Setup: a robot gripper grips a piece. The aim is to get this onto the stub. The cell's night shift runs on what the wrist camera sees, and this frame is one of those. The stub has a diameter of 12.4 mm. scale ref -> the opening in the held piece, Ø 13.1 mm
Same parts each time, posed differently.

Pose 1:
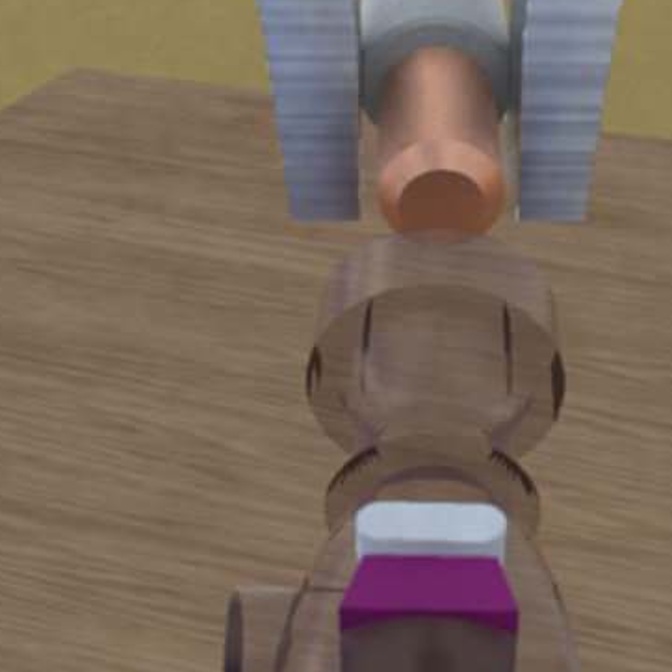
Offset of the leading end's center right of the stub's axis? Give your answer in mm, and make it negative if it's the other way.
-1
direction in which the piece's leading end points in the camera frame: [0.00, -0.65, 0.76]

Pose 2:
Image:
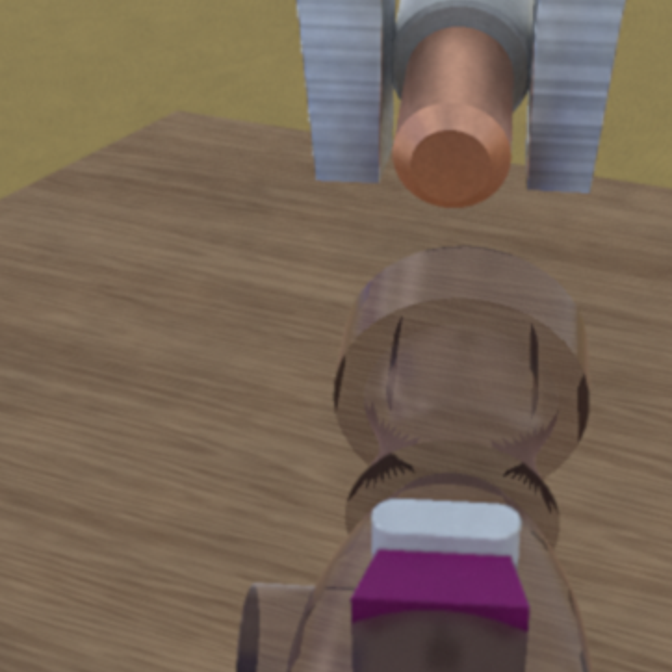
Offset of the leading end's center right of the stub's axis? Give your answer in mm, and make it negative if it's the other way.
3
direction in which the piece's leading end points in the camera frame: [0.04, -0.60, 0.80]

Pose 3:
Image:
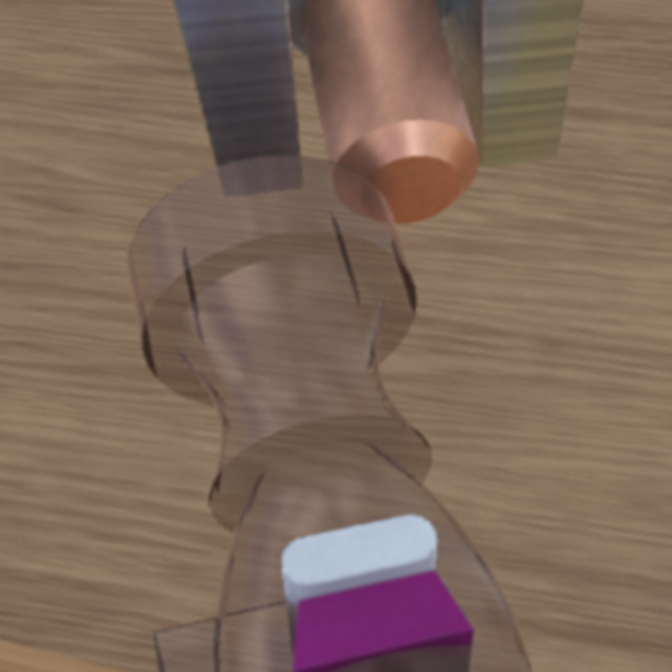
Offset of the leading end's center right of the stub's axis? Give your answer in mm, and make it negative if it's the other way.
-13
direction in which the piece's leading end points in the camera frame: [-0.27, -0.79, 0.55]

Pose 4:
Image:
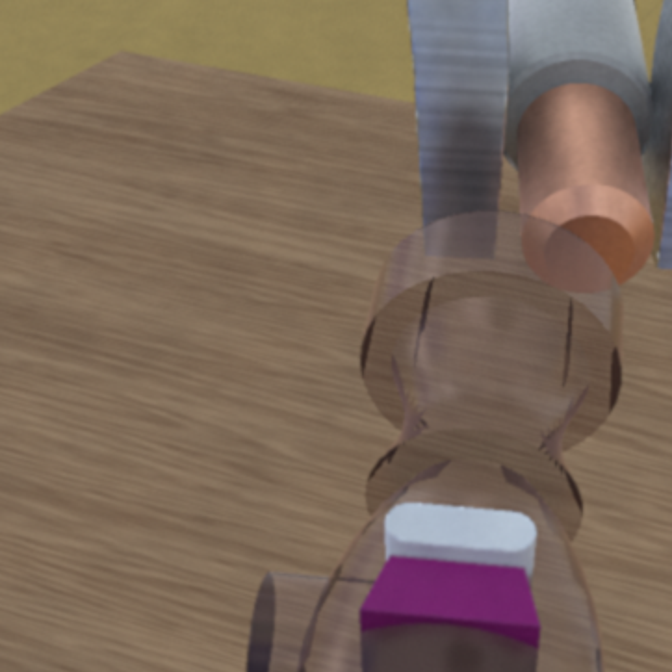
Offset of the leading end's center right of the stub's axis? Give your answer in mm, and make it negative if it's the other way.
-9
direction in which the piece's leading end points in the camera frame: [0.10, -0.68, 0.72]

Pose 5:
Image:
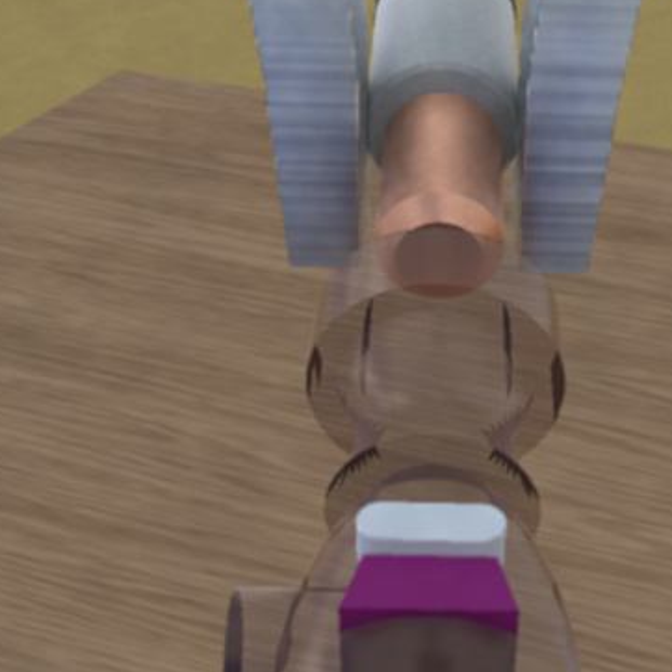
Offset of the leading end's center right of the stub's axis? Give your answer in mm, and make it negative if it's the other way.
0
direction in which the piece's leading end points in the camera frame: [0.00, -0.65, 0.76]

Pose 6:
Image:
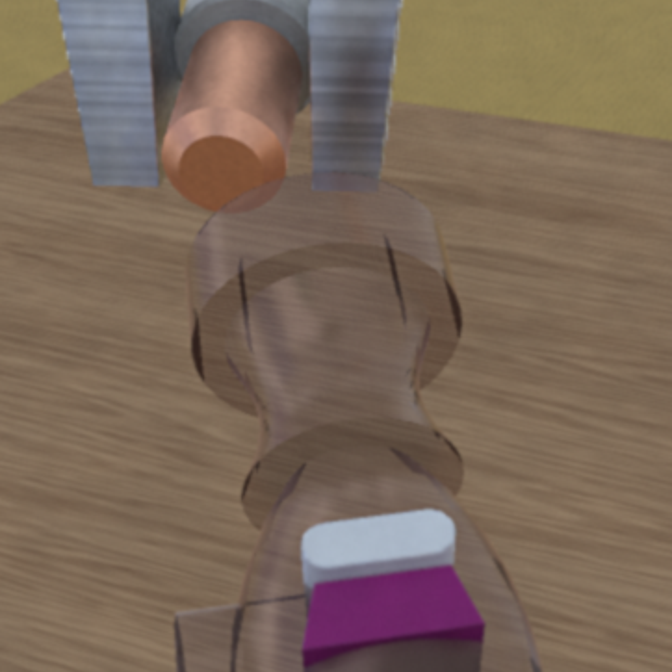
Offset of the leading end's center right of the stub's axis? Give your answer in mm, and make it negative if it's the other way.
10
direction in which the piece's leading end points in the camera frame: [-0.19, -0.76, 0.62]

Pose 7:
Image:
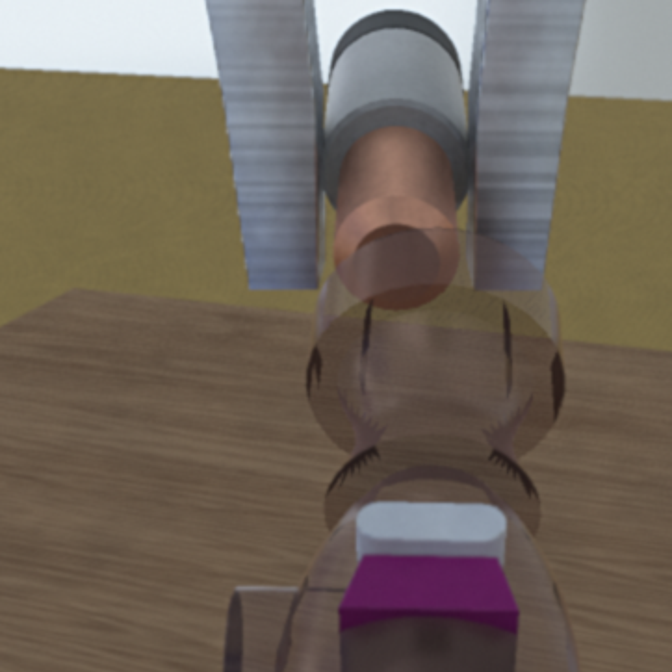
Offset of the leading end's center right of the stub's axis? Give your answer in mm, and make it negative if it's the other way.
4
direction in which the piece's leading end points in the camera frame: [0.00, -0.65, 0.76]
